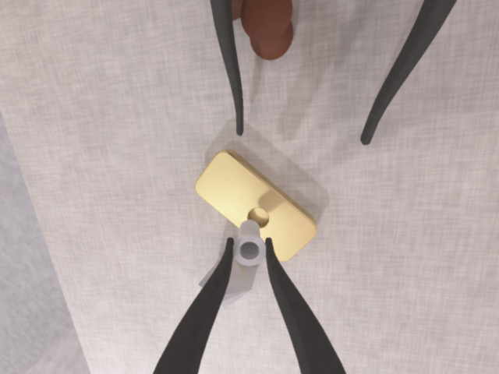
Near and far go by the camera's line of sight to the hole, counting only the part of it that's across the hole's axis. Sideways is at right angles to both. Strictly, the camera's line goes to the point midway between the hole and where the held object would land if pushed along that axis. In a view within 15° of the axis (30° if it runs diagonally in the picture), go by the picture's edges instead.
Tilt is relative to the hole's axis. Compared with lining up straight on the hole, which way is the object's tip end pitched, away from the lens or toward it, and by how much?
Away from the lens, 6°

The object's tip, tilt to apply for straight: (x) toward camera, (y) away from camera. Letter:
x

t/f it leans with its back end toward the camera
true

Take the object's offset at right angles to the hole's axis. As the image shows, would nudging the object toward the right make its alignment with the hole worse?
No

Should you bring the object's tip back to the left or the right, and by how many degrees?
The right, 10°

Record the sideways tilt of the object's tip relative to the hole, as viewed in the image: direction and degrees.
Left, 10°

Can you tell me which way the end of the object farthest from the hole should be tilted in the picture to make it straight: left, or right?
Left
